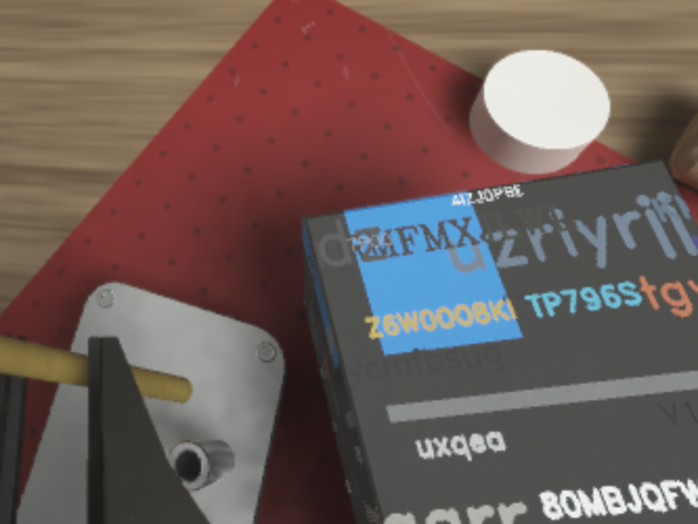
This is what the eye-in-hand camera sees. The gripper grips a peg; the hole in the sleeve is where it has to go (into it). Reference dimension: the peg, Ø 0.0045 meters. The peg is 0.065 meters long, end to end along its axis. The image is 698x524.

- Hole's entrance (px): [188, 465]
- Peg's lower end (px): [181, 389]
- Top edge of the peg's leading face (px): [181, 376]
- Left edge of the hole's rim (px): [175, 465]
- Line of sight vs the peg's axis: 27°
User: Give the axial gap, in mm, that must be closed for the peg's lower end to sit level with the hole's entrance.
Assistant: Hard to tell from nearly end-on: probably 0 to 12 mm. A side view would settle it.
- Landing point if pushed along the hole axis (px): [183, 390]
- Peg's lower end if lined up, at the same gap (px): [186, 466]
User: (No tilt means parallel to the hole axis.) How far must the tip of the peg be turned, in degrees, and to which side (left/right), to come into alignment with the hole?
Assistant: 18 degrees, left
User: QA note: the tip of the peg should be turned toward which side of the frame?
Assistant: Left
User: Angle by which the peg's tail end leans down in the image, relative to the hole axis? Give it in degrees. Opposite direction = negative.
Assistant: -2
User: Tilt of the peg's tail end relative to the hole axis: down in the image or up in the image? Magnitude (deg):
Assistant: Up, 2°
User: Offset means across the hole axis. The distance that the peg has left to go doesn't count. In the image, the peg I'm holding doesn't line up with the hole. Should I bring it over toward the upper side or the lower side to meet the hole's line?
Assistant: lower
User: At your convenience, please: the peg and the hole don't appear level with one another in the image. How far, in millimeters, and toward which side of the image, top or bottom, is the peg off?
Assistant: Toward the top, 12.4 mm
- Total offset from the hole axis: 12.4 mm
